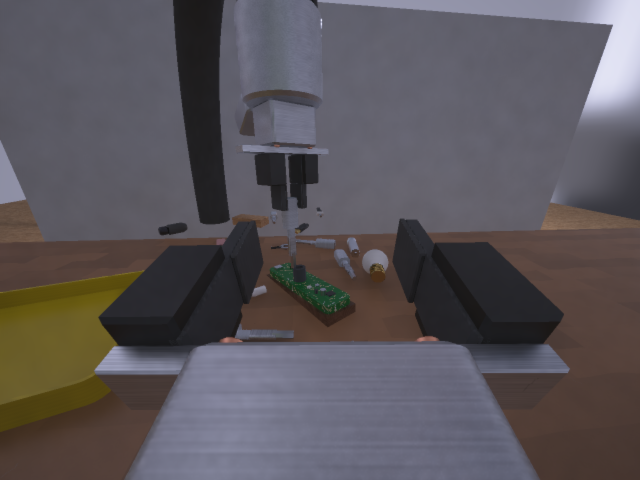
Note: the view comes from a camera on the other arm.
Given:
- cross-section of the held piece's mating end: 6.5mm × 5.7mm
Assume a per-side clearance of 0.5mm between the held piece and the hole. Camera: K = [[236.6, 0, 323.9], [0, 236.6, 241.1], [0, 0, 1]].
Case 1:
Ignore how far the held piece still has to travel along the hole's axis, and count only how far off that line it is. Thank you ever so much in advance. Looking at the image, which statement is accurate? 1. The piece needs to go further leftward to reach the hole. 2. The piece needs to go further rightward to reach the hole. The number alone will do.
2
